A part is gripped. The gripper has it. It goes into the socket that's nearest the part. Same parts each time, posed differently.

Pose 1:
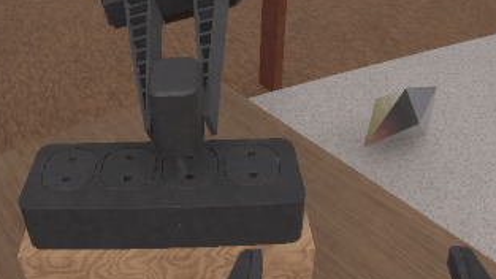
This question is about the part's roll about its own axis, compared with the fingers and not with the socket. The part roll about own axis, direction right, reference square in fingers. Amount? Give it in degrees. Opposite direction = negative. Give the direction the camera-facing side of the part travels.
-1.4

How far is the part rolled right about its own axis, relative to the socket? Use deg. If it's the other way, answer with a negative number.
-1.4

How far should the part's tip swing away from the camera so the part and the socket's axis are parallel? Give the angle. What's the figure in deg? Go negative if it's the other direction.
-5.3
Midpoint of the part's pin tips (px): (184, 163)
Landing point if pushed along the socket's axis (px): (184, 165)

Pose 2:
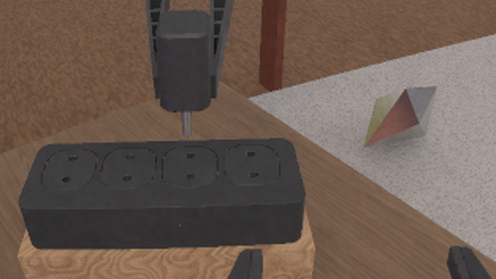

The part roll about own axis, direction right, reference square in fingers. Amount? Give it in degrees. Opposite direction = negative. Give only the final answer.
0.0

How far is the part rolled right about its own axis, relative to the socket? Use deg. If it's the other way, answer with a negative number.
0.0

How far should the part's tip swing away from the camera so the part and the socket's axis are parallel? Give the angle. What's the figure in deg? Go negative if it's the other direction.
0.0

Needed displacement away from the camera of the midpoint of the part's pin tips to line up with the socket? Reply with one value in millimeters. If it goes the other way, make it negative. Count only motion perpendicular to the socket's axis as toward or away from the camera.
0
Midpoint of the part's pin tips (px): (187, 125)
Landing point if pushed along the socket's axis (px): (189, 165)

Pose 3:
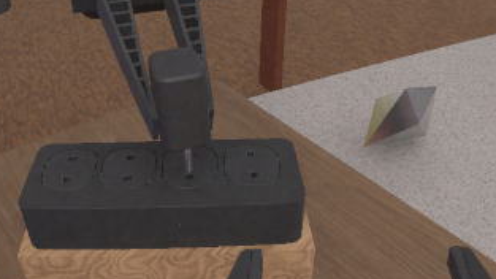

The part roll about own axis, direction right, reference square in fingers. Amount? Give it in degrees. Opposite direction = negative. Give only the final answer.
-1.1

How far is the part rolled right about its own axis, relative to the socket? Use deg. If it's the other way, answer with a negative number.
+13.9

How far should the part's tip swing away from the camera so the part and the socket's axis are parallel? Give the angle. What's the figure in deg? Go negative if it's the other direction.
-0.2

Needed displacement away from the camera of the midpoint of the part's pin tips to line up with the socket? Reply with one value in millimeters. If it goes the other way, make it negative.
+5
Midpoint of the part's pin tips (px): (185, 159)
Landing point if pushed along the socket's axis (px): (186, 171)

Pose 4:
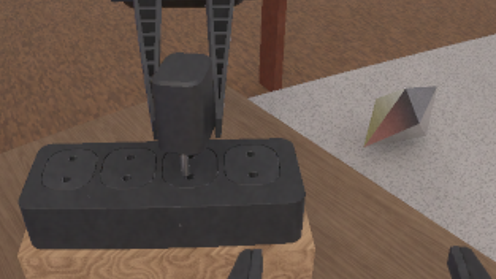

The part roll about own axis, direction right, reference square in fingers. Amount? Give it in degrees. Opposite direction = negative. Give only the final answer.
-16.6

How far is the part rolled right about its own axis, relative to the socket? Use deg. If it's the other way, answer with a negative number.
-13.5

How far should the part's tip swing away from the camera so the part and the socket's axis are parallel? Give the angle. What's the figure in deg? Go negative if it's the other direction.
-0.1

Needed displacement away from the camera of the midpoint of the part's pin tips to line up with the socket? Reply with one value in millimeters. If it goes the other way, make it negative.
+5
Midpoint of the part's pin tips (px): (190, 163)
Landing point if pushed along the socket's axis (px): (190, 171)

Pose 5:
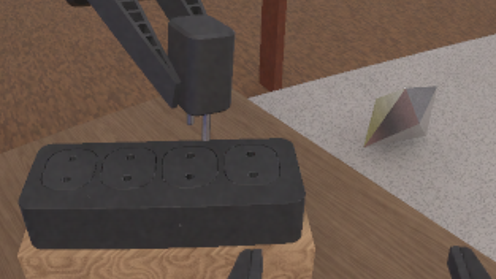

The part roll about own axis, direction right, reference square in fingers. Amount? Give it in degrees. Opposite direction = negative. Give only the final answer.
0.0

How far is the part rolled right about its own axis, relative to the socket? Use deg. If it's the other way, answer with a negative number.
+25.8

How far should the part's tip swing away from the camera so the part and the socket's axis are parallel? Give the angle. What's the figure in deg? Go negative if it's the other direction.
+4.8

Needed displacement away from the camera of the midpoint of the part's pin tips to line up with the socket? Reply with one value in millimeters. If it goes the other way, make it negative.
+3
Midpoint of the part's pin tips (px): (197, 131)
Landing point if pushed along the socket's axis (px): (199, 168)

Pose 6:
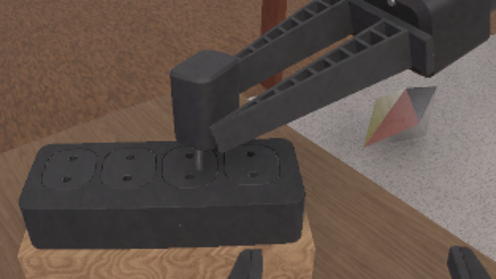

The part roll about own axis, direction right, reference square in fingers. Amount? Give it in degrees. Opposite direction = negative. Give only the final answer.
+30.5

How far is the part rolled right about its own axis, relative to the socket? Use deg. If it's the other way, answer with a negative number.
-34.5

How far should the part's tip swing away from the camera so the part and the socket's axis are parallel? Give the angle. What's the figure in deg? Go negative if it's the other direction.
+0.7
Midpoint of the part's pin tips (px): (209, 159)
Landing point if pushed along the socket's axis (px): (209, 165)

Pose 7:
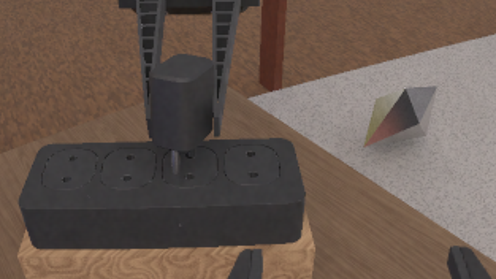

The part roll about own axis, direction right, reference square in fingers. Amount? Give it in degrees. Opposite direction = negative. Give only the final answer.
-25.7

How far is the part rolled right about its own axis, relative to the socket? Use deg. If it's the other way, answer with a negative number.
-25.8

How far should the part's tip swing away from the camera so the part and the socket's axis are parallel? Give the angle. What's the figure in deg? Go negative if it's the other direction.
+4.5
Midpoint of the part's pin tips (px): (184, 164)
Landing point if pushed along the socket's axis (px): (184, 165)

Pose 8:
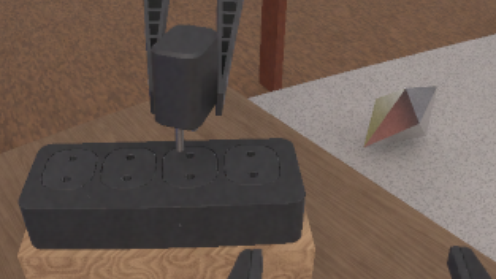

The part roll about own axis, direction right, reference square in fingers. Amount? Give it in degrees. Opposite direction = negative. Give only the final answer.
-20.0

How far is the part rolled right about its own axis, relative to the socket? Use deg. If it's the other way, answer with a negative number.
-20.0

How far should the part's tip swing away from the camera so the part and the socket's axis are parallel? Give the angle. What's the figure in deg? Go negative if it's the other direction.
-1.7

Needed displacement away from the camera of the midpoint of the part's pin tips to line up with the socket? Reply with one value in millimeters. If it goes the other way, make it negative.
+4
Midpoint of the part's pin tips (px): (187, 139)
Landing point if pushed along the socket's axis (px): (189, 170)
